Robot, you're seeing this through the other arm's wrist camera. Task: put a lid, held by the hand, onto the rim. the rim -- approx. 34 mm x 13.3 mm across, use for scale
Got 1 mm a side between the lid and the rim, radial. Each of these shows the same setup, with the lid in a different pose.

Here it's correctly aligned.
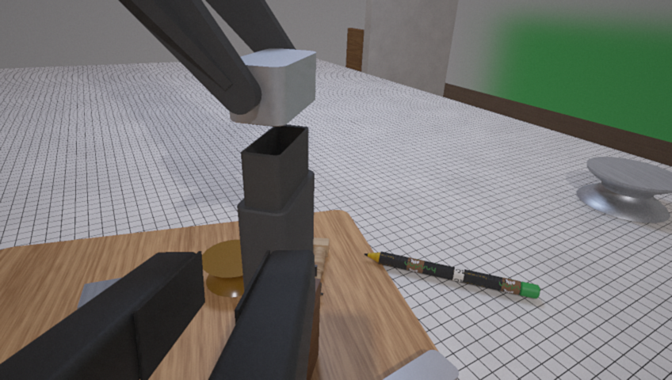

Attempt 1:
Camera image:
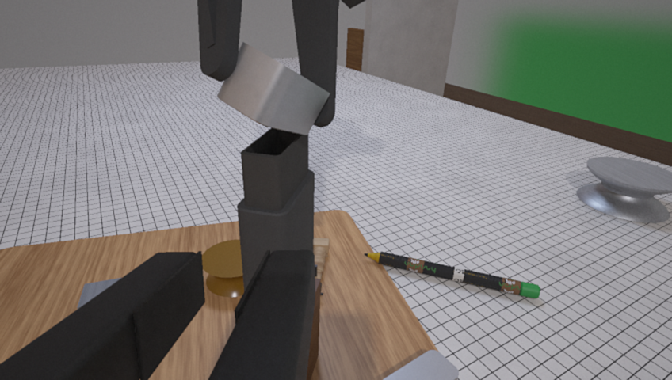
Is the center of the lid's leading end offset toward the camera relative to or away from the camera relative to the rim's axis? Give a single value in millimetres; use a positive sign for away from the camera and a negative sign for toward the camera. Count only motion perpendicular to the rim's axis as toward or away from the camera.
-6.5
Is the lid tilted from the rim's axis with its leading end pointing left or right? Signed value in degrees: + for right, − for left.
-29
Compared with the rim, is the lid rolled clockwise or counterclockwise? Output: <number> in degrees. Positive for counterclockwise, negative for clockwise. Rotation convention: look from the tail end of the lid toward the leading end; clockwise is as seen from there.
-9
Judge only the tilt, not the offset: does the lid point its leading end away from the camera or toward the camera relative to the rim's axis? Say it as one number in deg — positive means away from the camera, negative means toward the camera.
-9
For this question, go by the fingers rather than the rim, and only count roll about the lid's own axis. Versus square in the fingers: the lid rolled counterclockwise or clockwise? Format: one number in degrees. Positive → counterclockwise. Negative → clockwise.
25
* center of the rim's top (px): [277, 138]
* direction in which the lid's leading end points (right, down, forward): [-0.49, 0.85, 0.19]

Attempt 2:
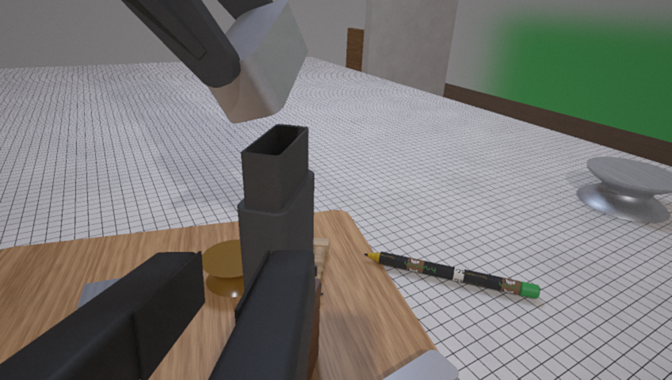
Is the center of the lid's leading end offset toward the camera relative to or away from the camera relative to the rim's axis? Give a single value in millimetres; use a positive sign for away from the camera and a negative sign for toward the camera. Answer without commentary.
-5.7
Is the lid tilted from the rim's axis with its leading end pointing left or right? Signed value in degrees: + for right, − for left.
24
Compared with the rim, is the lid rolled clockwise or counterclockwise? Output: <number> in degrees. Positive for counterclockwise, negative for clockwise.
0
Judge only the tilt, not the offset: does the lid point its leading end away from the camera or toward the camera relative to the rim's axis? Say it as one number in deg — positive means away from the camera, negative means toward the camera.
13
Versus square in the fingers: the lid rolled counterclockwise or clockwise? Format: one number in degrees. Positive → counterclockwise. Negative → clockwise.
-3
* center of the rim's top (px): [277, 138]
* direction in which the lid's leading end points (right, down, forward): [0.34, 0.69, 0.64]

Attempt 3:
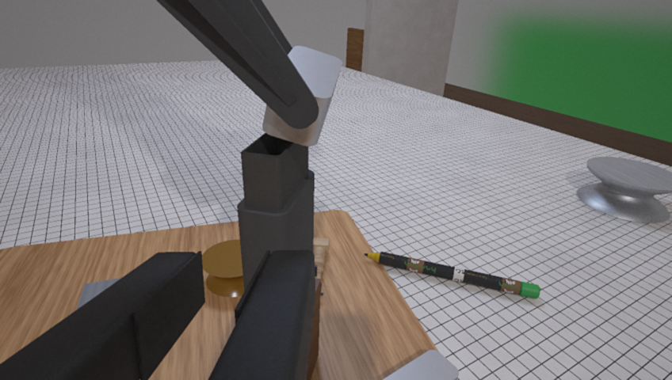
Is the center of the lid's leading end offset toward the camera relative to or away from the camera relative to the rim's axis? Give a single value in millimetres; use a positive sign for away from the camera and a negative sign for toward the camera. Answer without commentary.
2.9
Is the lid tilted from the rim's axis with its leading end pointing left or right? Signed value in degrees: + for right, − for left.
-12
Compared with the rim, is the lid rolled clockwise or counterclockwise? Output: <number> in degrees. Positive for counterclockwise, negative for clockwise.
7
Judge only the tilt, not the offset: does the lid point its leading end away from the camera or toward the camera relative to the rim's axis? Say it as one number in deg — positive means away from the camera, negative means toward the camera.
12
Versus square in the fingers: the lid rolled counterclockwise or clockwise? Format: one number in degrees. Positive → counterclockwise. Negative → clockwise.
-11
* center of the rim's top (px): [277, 138]
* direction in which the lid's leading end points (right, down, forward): [-0.27, 0.76, 0.58]

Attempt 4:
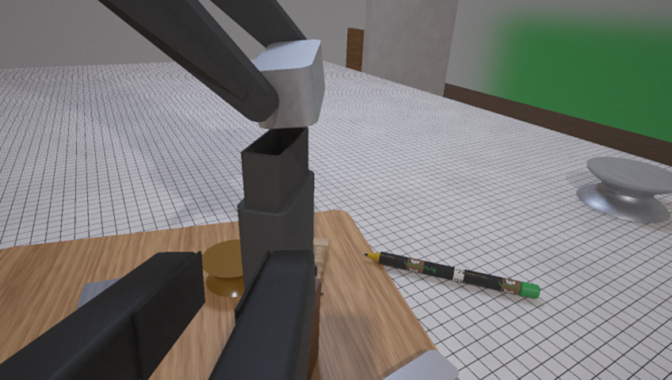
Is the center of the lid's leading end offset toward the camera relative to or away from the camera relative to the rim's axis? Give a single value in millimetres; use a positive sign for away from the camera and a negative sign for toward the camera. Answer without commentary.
-1.9
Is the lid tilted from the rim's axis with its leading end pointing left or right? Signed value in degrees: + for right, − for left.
7
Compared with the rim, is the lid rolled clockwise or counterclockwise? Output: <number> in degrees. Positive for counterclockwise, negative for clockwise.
10
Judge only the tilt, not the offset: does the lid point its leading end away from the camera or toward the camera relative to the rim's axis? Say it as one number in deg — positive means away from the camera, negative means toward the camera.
4
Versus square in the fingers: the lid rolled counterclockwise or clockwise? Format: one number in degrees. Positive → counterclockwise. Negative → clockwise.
10
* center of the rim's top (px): [277, 138]
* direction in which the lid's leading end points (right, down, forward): [0.08, 0.85, 0.52]

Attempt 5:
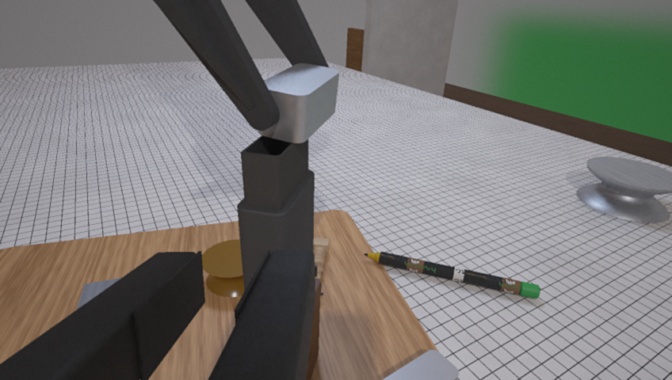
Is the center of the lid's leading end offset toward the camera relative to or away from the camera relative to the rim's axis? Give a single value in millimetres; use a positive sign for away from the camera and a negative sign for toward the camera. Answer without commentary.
14.4
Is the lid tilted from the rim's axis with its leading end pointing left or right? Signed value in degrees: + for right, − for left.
-3
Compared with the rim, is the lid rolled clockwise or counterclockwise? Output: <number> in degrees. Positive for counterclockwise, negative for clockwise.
-5
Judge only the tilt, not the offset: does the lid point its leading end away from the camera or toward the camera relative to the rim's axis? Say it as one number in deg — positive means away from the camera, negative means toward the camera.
6
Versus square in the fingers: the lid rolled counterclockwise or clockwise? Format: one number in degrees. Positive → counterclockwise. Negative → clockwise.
6
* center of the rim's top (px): [277, 138]
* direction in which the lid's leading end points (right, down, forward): [-0.10, 0.85, 0.52]

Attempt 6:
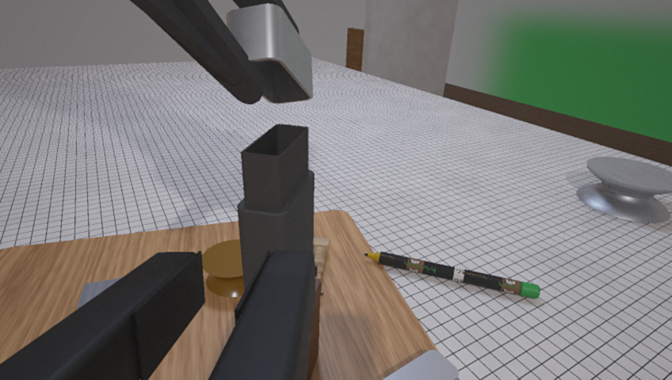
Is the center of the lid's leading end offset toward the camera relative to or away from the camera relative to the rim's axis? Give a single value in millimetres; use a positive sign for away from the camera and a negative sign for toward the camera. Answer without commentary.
5.9
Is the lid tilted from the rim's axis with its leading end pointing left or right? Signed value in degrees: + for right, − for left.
0
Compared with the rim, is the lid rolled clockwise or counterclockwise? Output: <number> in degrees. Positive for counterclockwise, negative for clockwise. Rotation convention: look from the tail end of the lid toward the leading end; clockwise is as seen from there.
0
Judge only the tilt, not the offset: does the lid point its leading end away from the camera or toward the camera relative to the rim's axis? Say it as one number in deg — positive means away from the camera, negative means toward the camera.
-33
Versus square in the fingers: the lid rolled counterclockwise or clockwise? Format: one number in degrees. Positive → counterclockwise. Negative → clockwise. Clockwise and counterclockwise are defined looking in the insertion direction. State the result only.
15
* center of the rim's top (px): [277, 138]
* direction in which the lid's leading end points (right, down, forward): [0.05, 0.99, -0.11]

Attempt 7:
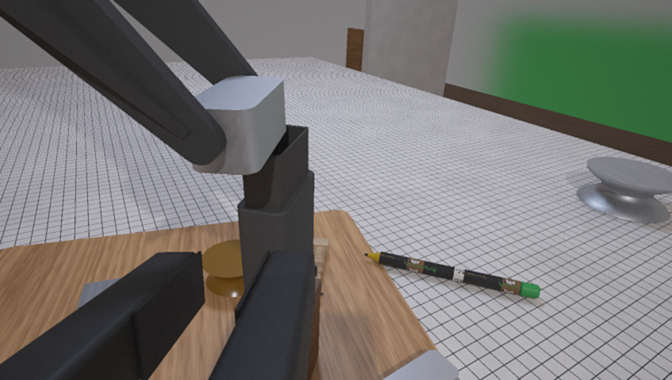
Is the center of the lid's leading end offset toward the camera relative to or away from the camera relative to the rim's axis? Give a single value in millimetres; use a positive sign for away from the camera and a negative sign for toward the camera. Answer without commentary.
-18.2
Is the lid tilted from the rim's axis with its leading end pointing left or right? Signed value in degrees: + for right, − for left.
2
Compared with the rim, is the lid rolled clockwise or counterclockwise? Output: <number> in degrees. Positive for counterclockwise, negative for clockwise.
7
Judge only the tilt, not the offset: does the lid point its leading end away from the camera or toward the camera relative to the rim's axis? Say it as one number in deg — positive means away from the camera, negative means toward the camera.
1
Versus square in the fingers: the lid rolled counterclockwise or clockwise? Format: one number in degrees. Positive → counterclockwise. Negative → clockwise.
1
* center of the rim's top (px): [277, 138]
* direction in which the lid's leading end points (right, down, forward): [-0.01, 0.89, 0.46]
